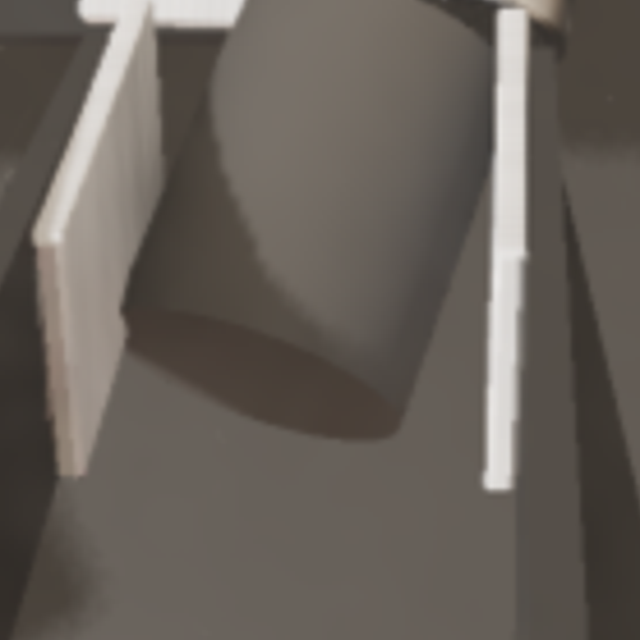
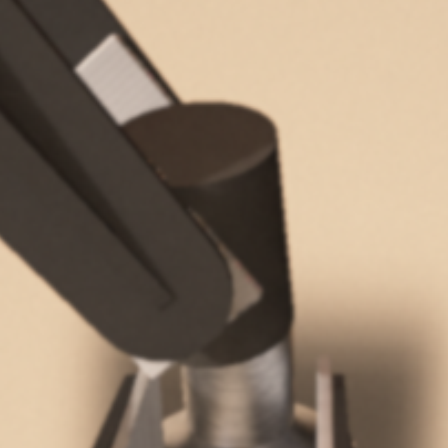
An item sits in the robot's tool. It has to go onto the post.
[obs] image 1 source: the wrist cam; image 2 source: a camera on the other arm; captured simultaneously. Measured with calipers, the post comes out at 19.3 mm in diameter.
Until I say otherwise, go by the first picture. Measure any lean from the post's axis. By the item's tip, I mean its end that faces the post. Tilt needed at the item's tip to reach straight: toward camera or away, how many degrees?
Toward, 2°

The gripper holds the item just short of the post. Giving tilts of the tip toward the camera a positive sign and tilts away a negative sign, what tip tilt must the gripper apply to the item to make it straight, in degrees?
+2°

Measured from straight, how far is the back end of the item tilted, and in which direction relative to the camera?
2°, toward the camera

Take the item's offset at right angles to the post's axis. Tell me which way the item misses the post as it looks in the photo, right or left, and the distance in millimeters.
Left, 6.3 millimeters

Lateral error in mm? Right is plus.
-6.3 mm

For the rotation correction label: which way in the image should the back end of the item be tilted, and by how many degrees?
Right, 8°

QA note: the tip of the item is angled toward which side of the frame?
Right

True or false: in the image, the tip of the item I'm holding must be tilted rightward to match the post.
False

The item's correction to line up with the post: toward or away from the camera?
Away

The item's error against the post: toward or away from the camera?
Toward

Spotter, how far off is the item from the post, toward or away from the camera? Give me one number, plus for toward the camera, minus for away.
+1.3 mm
